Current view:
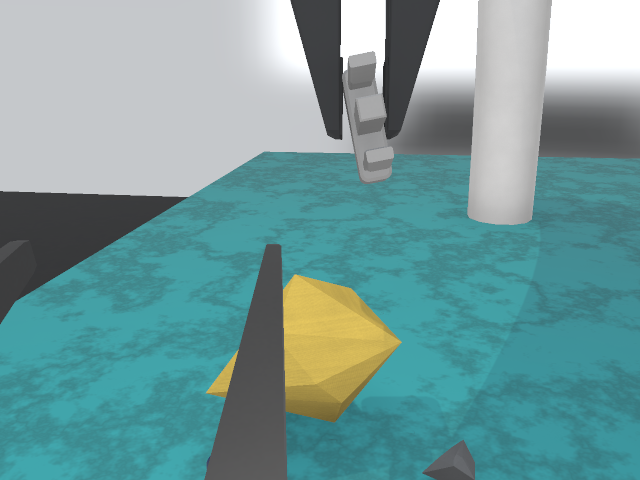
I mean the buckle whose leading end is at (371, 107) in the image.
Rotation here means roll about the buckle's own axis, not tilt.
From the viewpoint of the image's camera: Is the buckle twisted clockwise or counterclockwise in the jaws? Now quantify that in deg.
counterclockwise, 11°
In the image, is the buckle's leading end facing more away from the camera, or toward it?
toward
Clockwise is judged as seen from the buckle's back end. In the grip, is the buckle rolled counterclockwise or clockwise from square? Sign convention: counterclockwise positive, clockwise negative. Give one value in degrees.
-11
